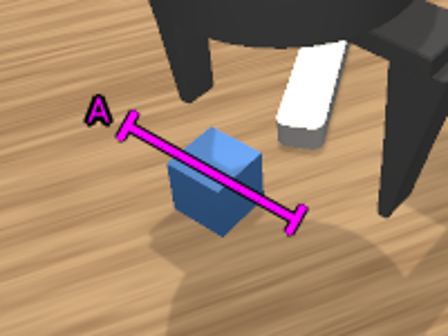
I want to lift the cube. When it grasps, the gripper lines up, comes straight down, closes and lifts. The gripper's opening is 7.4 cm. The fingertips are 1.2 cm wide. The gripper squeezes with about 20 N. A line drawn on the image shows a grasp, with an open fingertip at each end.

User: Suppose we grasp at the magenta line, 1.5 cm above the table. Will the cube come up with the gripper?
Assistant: Yes.
